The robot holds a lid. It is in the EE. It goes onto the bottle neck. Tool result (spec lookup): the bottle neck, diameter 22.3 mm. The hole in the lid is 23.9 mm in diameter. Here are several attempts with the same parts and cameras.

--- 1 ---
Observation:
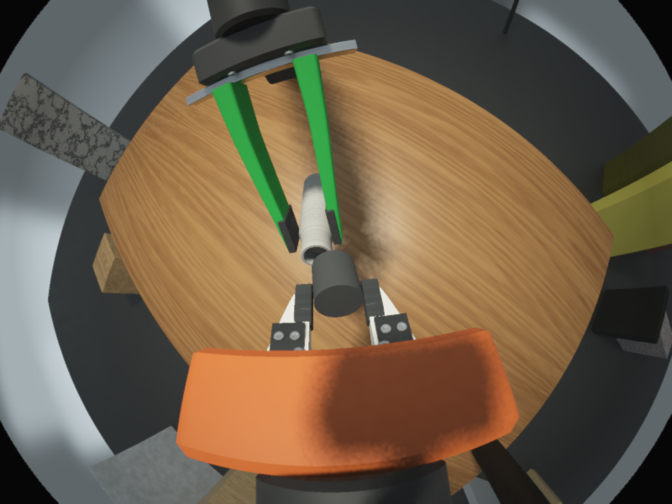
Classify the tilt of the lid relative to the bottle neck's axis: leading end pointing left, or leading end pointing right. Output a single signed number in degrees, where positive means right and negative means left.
-3
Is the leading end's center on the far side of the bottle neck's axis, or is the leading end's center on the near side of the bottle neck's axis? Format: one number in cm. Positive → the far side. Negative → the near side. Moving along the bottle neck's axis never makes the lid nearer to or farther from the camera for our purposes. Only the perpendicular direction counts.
-0.18
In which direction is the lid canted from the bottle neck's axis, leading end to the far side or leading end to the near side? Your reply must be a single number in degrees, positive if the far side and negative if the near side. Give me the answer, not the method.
8
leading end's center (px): (333, 266)
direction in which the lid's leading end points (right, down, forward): [-0.11, -0.59, 0.80]
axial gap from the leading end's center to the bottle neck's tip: 1.17 cm

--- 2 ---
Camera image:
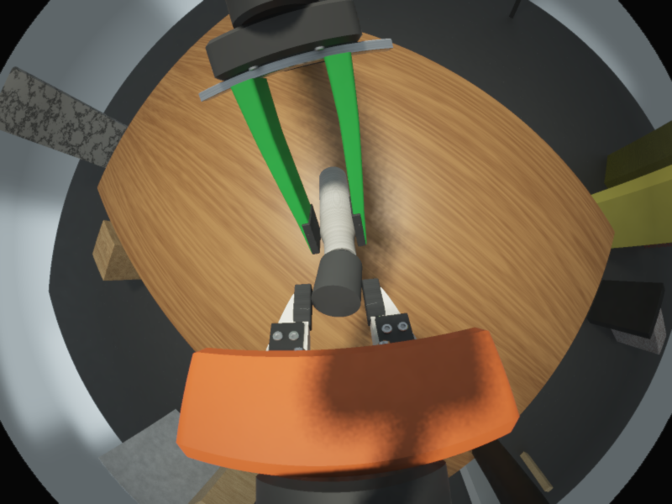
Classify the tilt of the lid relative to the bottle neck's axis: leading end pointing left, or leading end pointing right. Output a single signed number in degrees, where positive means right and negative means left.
9
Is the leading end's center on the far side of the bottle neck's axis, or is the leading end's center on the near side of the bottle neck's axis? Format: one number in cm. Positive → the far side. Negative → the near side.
-0.46
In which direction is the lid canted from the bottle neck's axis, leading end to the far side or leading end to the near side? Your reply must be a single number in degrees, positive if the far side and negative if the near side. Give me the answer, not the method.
13
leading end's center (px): (340, 266)
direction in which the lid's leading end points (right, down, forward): [0.11, -0.60, 0.79]
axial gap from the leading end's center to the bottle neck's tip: 1.05 cm

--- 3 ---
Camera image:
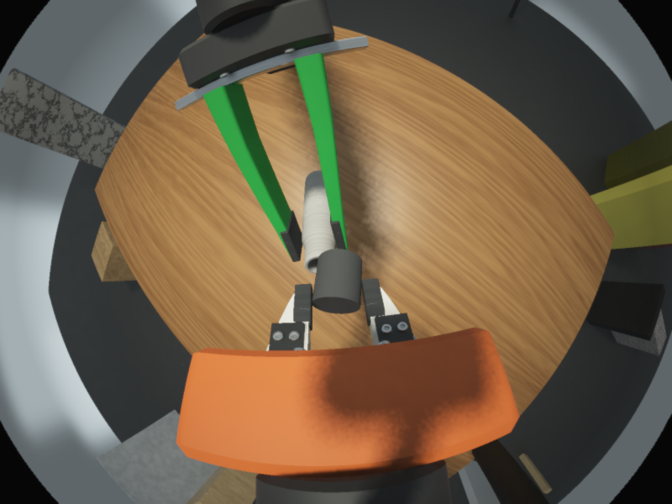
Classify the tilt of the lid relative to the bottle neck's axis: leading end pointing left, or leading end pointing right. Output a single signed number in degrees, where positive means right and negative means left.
9
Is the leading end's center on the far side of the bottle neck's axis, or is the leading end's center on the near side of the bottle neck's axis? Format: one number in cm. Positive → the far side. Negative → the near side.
-0.98
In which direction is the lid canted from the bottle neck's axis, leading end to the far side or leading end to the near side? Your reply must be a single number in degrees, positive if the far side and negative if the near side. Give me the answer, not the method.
-6
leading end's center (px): (340, 260)
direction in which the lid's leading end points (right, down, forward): [0.09, -0.82, 0.56]
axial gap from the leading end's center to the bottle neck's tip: 0.42 cm

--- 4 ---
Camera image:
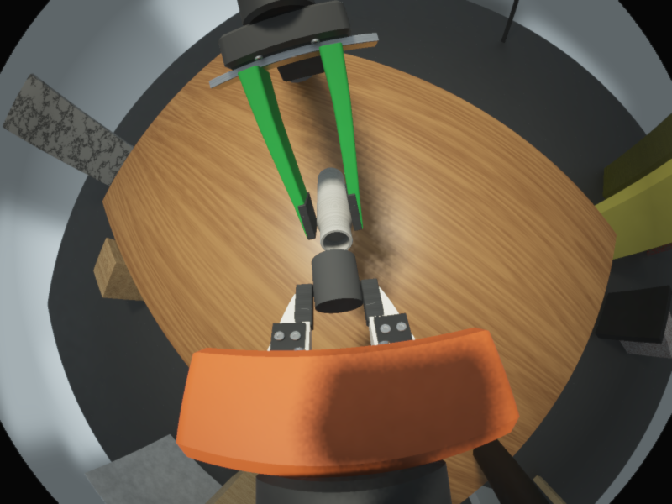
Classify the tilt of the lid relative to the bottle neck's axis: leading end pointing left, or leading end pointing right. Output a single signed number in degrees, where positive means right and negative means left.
-3
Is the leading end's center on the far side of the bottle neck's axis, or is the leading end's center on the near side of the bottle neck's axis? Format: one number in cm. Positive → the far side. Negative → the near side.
0.13
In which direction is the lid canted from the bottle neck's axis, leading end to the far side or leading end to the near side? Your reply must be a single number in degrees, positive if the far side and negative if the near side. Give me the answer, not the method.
-17
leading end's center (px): (333, 260)
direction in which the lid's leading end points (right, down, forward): [-0.11, -0.84, 0.53]
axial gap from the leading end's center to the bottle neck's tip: 1.58 cm

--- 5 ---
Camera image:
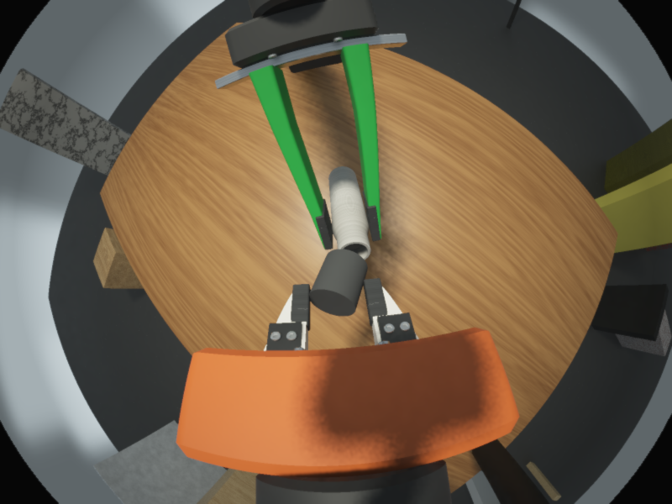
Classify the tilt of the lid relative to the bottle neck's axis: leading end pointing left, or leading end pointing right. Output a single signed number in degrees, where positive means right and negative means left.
21
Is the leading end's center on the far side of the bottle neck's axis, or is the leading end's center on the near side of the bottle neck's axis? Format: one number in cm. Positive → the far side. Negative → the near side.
-0.10
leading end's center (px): (346, 264)
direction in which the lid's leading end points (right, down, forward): [0.30, -0.70, 0.65]
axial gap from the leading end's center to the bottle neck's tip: 0.93 cm

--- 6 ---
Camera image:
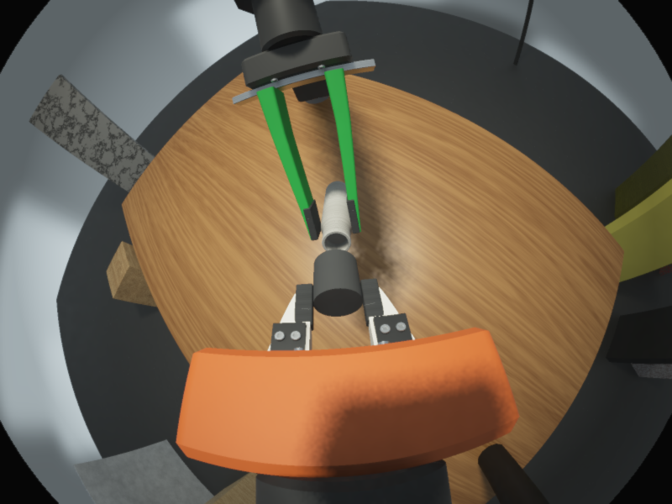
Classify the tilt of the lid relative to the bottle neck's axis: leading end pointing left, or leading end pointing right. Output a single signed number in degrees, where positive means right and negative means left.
-4
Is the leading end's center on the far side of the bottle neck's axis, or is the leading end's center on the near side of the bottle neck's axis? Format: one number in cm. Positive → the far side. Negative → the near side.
-0.30
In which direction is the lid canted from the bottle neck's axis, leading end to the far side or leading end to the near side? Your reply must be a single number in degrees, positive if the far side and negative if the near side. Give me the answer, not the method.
-5
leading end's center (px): (335, 265)
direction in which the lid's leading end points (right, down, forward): [-0.05, -0.66, 0.75]
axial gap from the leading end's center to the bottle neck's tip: 2.89 cm

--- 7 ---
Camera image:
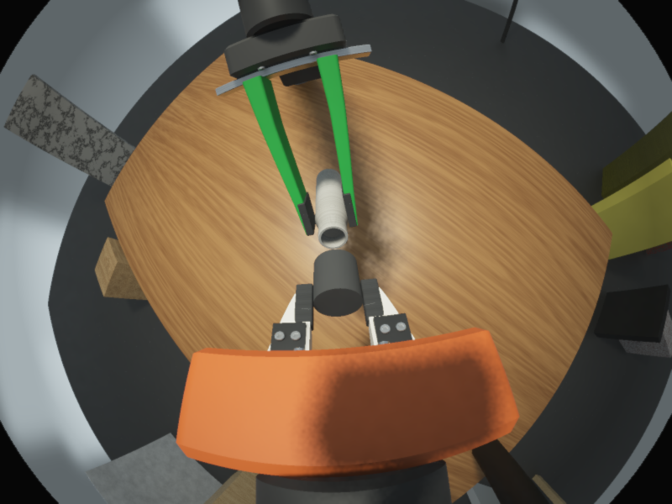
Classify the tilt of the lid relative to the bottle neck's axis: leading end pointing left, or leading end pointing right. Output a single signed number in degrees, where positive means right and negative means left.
0
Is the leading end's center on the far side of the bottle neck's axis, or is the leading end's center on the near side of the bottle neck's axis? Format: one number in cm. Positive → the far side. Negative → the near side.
0.00
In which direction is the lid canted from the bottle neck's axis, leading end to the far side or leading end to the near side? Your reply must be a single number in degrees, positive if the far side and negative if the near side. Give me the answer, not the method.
0
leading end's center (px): (335, 265)
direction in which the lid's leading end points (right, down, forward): [-0.05, -0.66, 0.75]
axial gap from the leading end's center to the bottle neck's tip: 2.77 cm
